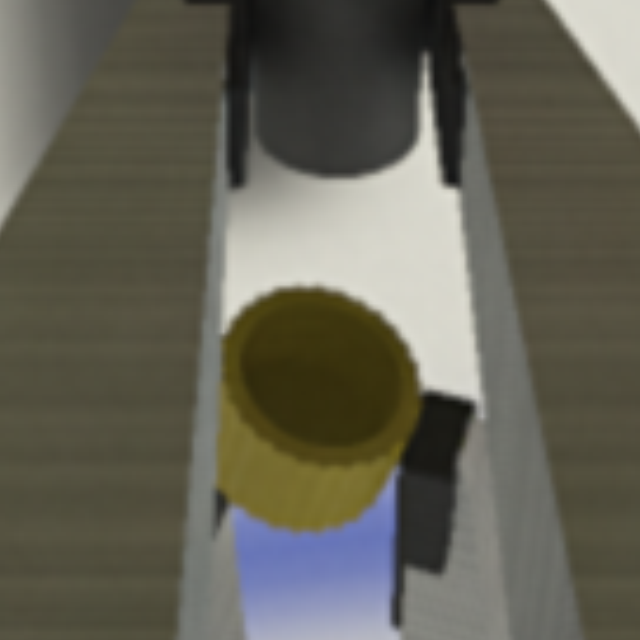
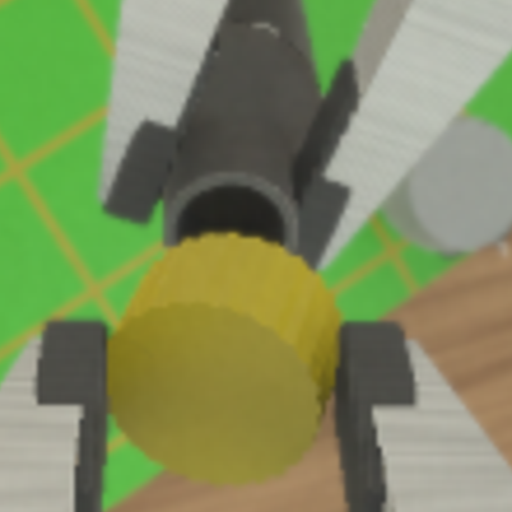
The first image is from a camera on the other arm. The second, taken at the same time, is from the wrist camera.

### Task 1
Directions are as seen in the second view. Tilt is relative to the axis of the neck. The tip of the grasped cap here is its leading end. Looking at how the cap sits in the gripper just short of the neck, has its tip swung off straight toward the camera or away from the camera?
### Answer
Its tip has swung 2° toward the camera.
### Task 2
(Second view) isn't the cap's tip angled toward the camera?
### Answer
yes
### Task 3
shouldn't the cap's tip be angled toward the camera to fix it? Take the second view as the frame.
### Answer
no
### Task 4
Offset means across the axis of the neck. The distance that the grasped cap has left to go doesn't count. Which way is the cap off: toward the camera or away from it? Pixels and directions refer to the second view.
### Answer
Toward the camera, 4.8 mm.
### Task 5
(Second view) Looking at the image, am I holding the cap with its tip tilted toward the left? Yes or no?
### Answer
No
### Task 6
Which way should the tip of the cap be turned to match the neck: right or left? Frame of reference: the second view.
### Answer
Left
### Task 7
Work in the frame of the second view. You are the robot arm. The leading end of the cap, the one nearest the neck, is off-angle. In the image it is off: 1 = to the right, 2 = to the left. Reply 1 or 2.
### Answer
1
